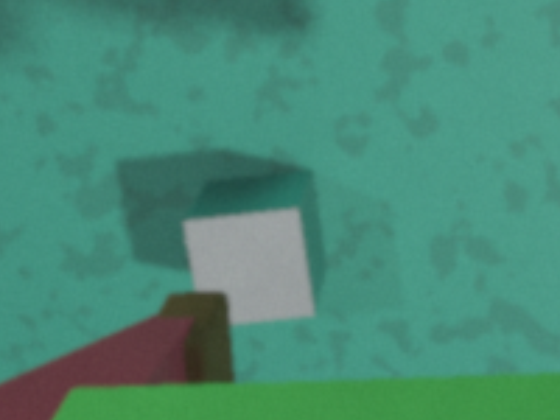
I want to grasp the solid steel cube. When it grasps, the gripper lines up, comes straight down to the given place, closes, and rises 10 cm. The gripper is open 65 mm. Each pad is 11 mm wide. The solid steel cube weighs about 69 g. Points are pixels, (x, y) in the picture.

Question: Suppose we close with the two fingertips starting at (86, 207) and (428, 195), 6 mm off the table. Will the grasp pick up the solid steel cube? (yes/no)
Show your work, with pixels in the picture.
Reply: Way in: clear.
The fingers overlap it by 14 mm from their tips.
Width at the pads: 20 mm
Once gripped, the pads press on it head-on.
Weight: about 69 g
Center of mass: (259, 246), 8 mm horizontally from the middle of where it's gripped
The pads can hold that.
Answer: yes
